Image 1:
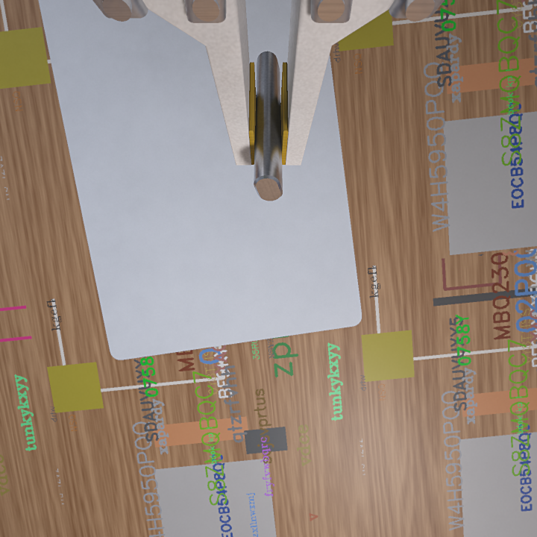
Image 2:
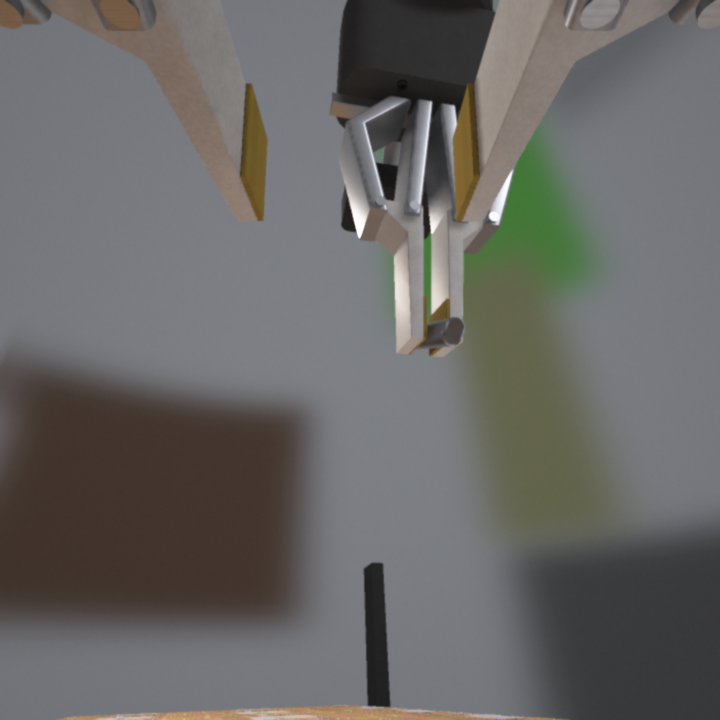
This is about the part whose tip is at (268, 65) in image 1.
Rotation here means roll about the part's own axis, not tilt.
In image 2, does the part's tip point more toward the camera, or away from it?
toward

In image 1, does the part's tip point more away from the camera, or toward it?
away

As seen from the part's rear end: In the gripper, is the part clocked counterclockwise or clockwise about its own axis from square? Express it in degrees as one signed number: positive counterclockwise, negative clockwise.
15

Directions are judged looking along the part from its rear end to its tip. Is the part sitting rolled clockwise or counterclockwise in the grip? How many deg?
counterclockwise, 15°
